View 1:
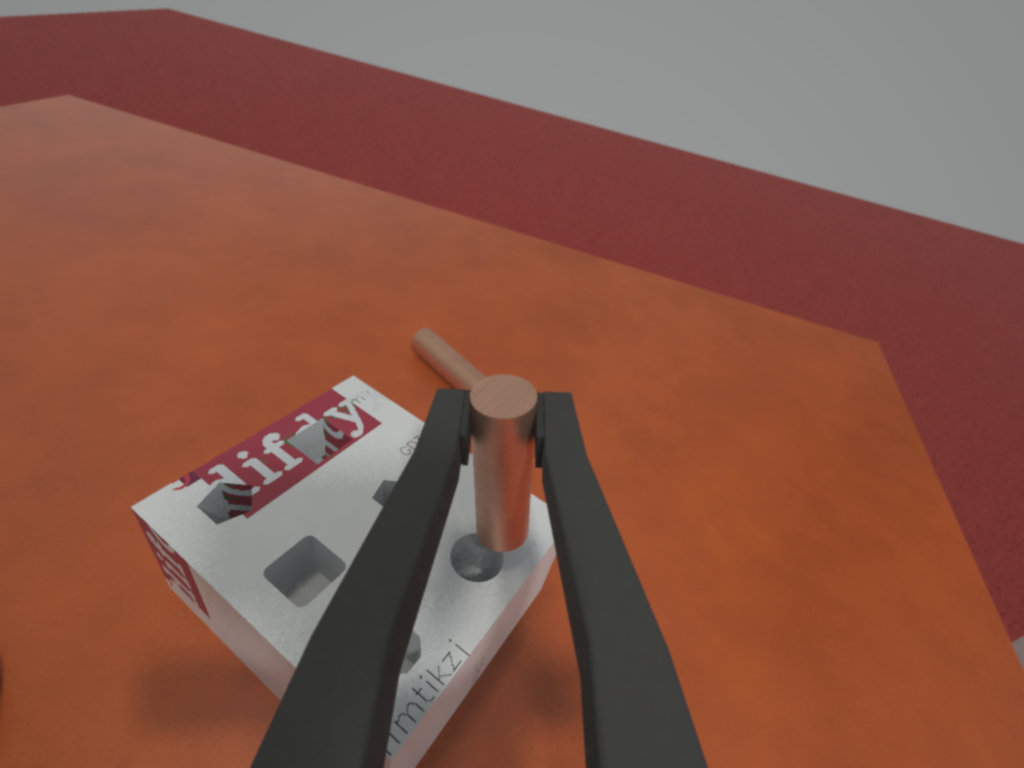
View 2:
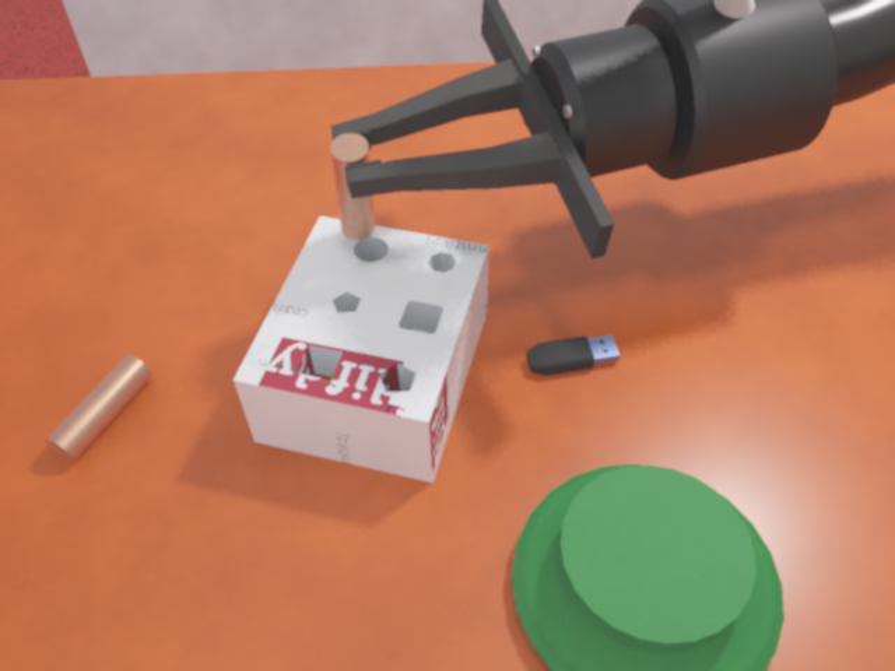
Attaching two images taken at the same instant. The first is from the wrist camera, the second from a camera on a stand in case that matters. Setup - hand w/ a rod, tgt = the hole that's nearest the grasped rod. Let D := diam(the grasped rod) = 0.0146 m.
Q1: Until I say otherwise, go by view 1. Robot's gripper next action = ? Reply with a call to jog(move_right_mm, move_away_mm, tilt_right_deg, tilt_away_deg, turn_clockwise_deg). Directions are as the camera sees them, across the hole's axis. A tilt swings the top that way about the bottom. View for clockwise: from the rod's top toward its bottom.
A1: jog(-4.9, -4.6, 9, 1, 0)
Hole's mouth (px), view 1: [477, 556]
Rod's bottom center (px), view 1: [502, 528]
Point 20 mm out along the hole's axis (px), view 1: [487, 515]
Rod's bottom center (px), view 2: [357, 226]
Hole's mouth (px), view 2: [371, 249]
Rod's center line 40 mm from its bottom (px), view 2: [351, 164]
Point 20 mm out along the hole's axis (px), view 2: [367, 215]
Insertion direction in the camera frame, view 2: [0.03, 0.65, 0.76]
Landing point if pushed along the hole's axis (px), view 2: [359, 242]
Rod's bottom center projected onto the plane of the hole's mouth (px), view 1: [497, 547]
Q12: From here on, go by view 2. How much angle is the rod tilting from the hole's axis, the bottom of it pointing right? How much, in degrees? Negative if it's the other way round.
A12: -1
